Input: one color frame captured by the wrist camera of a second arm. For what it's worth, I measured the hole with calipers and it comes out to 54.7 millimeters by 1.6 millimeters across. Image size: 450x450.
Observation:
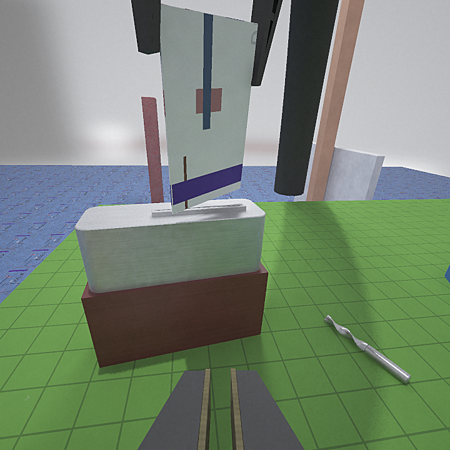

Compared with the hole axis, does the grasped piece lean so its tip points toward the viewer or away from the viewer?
away
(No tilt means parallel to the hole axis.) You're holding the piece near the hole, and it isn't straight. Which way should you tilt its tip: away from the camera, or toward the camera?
toward
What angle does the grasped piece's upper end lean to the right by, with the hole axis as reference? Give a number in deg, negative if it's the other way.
1
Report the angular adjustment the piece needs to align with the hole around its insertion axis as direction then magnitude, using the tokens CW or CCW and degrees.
CW 28
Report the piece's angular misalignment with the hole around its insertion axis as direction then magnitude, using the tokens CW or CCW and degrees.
CCW 28
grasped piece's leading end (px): (209, 199)
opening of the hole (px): (200, 207)
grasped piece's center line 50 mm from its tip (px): (212, 110)
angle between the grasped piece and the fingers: 13 deg
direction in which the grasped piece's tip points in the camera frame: [-0.06, 0.82, 0.58]
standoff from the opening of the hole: 5 mm
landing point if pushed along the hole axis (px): (209, 207)
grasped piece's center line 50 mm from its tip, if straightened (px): (210, 109)
